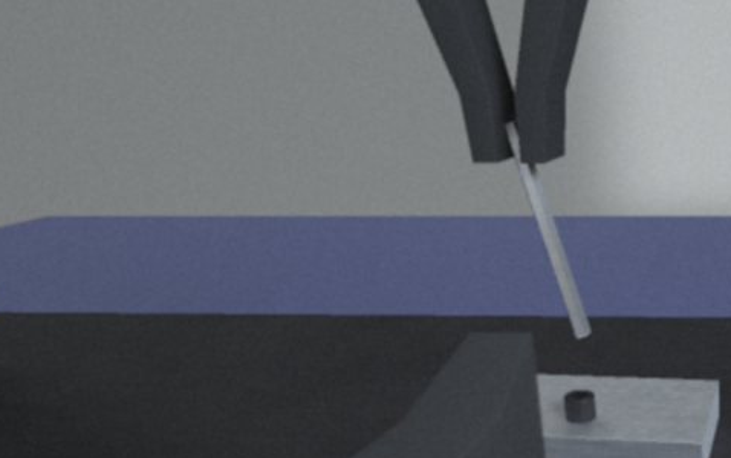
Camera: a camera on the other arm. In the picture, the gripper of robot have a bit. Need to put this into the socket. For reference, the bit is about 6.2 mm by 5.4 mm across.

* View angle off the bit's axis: 80.8 deg
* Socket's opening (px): x=579, y=395
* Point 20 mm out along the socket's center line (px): x=575, y=342
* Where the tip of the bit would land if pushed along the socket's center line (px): x=587, y=382
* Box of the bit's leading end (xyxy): [576, 332, 591, 338]

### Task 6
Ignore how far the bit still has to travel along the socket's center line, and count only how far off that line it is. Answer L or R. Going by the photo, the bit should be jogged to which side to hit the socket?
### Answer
L

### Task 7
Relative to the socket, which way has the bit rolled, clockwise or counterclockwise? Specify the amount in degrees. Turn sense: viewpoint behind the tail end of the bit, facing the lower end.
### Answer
Can't tell exactly from this view: somewhere between 30.0 deg clockwise and 11.0 deg counterclockwise. I'd look again from closer, or from another side.

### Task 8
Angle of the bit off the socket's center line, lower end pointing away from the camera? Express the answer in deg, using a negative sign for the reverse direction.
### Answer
-10.1

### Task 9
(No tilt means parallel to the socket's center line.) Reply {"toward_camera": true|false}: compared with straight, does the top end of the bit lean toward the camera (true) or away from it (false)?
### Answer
{"toward_camera": false}

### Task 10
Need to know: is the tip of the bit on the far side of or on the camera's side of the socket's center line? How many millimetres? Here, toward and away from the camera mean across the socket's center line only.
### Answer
Far side, 11 mm
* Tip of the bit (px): x=583, y=335
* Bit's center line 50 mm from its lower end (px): x=537, y=198

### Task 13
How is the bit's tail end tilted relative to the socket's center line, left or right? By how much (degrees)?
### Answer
Left, 14.0 deg

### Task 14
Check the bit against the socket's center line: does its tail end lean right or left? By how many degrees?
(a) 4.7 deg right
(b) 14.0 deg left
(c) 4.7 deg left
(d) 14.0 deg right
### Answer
b
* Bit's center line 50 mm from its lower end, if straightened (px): x=573, y=194
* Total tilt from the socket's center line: 17.2 deg
